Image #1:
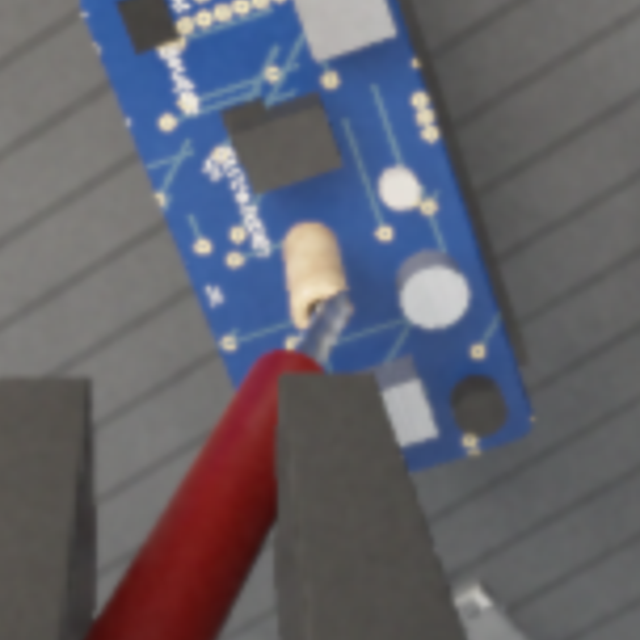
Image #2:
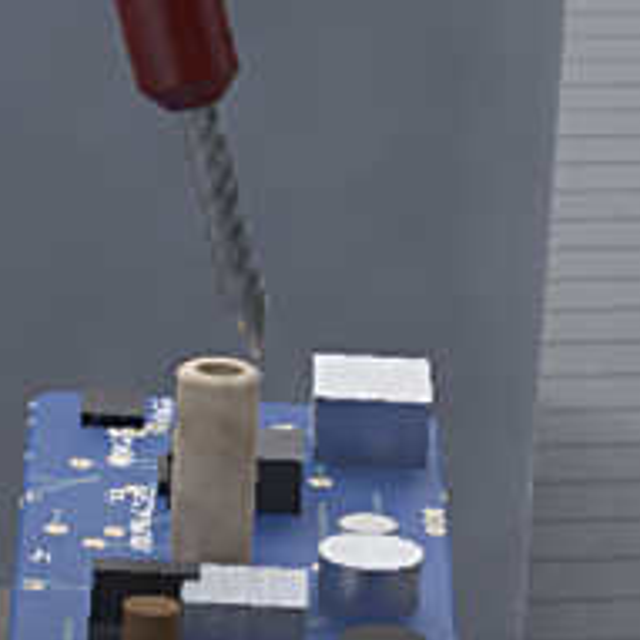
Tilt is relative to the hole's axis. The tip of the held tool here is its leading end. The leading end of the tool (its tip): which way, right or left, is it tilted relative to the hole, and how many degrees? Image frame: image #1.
Right, 18°
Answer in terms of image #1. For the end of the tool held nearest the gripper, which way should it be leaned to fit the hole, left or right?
right
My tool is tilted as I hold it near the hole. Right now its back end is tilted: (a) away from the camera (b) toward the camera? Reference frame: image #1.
b
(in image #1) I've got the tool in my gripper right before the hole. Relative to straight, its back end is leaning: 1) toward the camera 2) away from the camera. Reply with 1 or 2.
1
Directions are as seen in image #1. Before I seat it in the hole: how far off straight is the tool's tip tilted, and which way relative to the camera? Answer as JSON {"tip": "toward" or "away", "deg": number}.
{"tip": "away", "deg": 8}
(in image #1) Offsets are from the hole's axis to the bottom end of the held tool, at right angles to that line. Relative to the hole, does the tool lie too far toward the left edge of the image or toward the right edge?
It lies too far toward the right edge.
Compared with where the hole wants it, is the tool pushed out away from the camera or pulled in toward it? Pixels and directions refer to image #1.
Pulled in
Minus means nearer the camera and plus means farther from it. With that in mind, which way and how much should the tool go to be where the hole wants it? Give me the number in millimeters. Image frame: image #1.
+2.2 mm
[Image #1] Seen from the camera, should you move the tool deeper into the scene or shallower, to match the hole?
Deeper
